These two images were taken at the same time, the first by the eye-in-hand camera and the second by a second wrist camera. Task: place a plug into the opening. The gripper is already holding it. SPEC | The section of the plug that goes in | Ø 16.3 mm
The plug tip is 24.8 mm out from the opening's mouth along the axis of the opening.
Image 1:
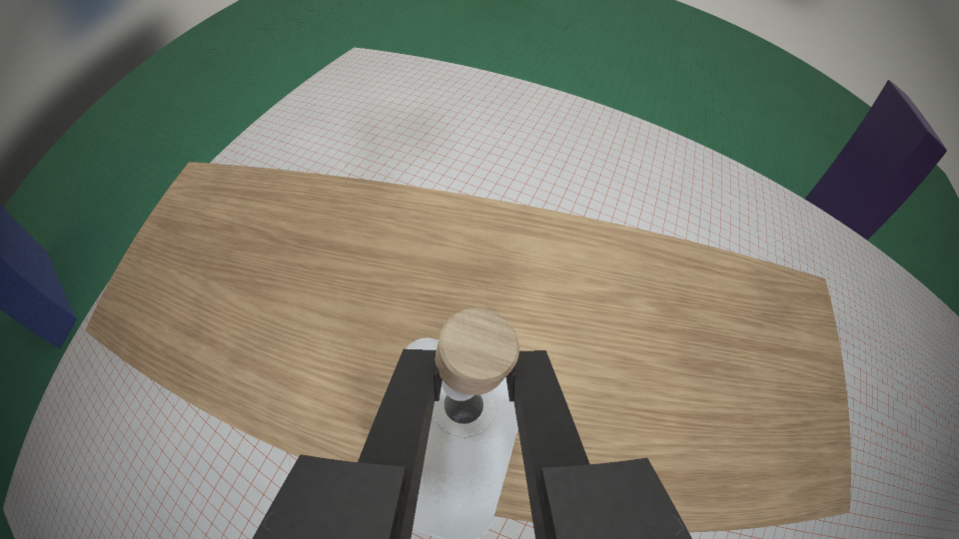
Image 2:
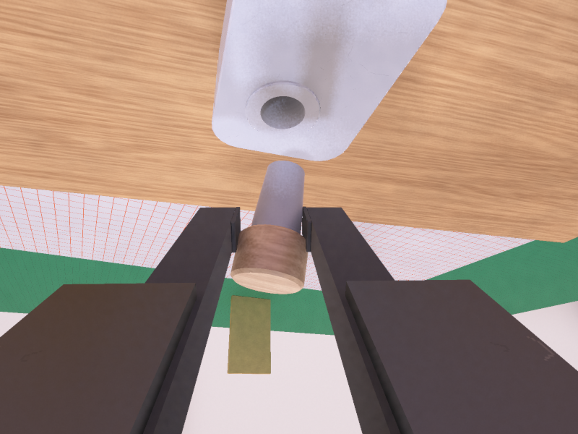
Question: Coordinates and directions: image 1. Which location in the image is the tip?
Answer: [460, 383]
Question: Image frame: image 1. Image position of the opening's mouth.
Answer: [463, 404]
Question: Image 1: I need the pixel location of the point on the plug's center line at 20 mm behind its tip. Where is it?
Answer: [468, 367]
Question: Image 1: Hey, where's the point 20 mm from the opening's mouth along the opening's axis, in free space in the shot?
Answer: [462, 394]
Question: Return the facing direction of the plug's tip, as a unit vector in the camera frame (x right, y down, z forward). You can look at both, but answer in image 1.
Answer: [-0.18, 0.54, 0.82]
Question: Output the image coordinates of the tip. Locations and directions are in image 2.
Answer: [285, 172]
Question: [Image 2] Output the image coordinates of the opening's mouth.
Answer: [282, 113]
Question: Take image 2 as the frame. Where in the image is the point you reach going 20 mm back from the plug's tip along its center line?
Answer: [277, 221]
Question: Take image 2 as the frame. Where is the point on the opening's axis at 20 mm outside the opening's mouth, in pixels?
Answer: [283, 155]
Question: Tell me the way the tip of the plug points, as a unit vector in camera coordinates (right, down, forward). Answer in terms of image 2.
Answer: [0.14, -0.89, 0.44]
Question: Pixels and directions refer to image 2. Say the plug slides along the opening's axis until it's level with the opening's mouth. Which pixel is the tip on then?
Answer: [284, 119]
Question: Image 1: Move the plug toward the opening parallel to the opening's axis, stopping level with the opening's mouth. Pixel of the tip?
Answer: [462, 397]
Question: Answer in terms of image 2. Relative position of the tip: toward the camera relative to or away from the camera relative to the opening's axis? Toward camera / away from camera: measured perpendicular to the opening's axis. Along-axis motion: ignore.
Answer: away
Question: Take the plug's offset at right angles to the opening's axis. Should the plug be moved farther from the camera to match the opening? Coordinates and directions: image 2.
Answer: No
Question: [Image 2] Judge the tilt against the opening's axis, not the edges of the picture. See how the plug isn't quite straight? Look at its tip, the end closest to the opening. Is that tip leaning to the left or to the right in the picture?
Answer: Right
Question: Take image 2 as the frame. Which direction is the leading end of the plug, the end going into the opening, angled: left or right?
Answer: right
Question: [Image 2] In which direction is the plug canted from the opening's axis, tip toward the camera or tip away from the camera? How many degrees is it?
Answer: 1.0° toward
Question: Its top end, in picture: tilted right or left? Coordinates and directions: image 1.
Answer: right
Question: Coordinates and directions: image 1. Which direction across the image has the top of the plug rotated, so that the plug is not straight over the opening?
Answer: Right
